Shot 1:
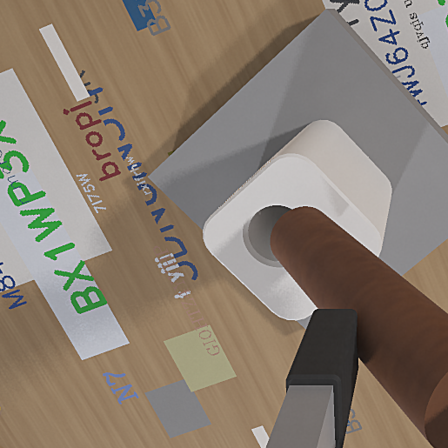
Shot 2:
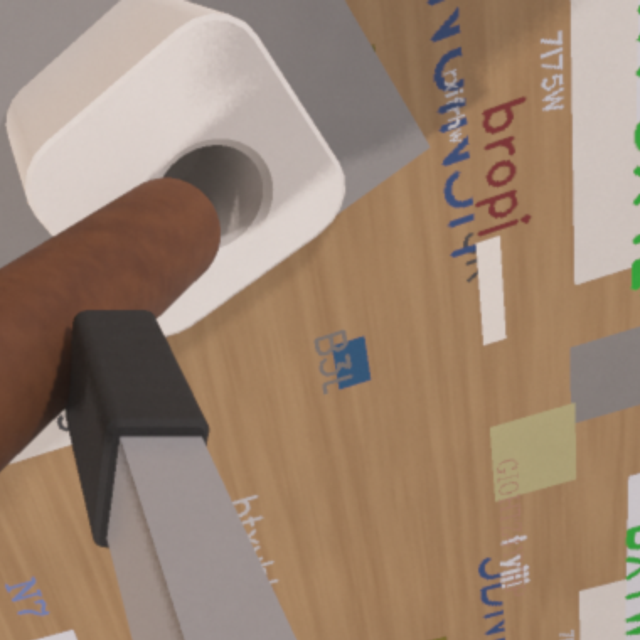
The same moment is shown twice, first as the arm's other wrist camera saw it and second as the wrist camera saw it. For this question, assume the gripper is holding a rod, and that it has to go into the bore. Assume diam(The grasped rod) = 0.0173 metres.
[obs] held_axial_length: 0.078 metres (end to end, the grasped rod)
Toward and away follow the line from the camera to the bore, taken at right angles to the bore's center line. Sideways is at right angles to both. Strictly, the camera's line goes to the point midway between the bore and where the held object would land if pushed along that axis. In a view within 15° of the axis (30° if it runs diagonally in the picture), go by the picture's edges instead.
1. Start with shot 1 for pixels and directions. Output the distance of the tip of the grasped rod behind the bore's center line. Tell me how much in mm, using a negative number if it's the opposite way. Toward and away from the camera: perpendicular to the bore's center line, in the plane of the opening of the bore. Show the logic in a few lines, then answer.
Shot 1: leading end at (301, 236), bore at (277, 235)
Shot 2: leading end at (164, 234), bore at (210, 202)
Let g be the gap along the axis, d the offset away from shot 1's camera, and s the offset to the right in shot 1
s ≈ 5.9 mm
In shot 1 it looks -3.0 mm out along the axis: 0.45 g + 0.89 d - 0.03 s = -3.0
In shot 2 it looks -7.9 mm across the axis (right is positive): 0.98 d - 0.18 s = -7.9
Solving: g = 7.5 mm, d = -7.0 mm
So: -7.0
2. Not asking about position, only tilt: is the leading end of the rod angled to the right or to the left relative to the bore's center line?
left
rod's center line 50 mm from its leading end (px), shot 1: (387, 321)
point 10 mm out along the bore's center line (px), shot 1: (267, 249)
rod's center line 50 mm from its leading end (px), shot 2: (14, 350)
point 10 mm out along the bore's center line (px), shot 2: (228, 220)
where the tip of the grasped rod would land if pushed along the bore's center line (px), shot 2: (154, 219)
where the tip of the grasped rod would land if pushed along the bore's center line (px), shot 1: (307, 226)
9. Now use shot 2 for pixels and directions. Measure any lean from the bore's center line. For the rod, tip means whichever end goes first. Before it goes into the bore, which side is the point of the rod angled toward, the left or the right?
It's angled toward the right.
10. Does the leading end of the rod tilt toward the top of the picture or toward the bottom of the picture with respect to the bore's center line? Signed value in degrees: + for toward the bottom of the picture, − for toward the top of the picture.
0
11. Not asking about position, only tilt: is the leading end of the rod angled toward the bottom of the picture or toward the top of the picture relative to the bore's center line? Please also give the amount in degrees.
0 deg
